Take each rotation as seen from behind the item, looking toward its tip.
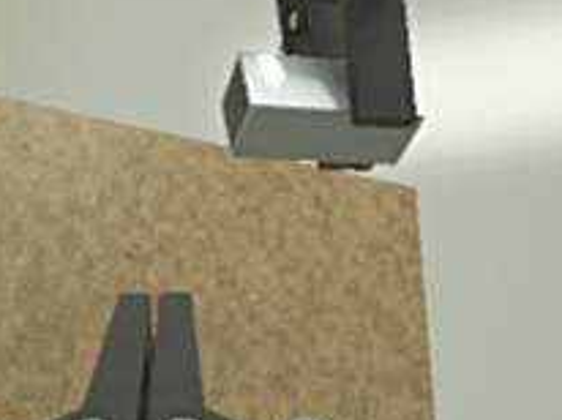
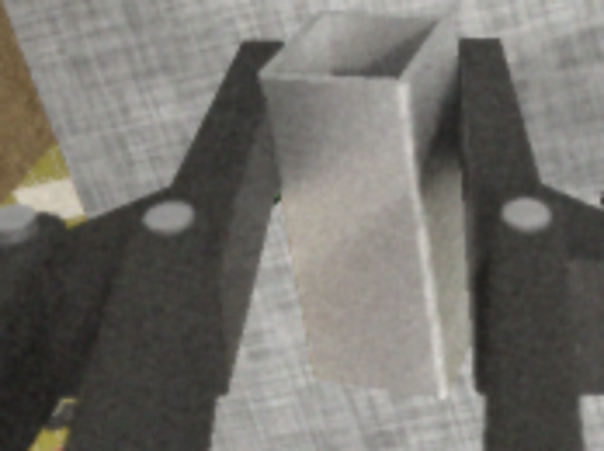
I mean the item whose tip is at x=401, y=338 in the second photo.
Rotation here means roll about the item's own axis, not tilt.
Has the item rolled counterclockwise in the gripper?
No
